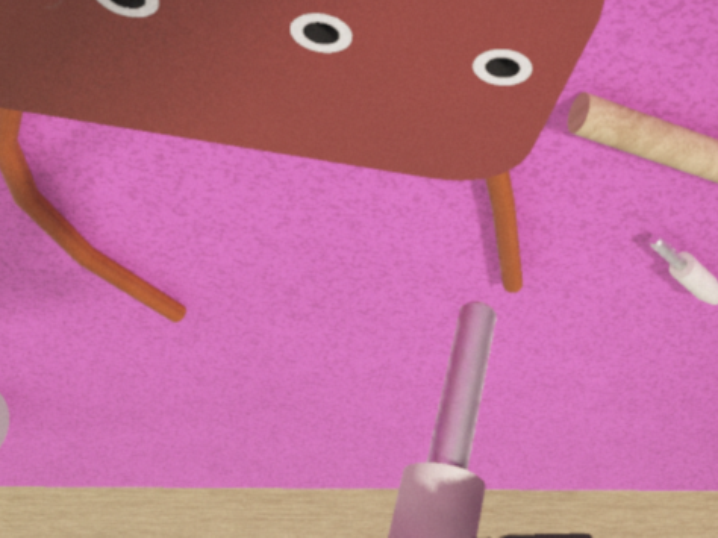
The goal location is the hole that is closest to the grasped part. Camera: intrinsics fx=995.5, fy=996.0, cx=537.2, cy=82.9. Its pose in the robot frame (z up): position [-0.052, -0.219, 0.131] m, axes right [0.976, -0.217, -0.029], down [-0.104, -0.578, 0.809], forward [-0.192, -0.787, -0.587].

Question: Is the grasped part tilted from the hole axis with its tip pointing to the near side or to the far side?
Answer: far side
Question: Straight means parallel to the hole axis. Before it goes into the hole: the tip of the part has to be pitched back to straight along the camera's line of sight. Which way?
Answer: Toward the lens
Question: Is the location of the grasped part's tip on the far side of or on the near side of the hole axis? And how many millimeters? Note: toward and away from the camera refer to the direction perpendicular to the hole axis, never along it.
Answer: near side, 3 mm
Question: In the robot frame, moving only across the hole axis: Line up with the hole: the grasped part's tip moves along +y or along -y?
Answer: -y
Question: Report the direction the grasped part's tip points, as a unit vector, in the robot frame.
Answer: [0.10, -0.09, -0.99]
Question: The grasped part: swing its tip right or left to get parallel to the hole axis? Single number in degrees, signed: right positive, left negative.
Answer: -7.0
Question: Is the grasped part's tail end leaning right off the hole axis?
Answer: no
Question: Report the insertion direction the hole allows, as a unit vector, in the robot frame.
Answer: [0.00, 0.00, -1.00]
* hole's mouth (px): x=502, y=67
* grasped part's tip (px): x=479, y=307
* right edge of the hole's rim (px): x=520, y=68
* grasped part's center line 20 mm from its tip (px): x=440, y=500
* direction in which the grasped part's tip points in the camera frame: [0.15, -0.76, 0.63]
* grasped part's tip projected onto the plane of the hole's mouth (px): x=496, y=51
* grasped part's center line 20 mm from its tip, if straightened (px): x=465, y=506
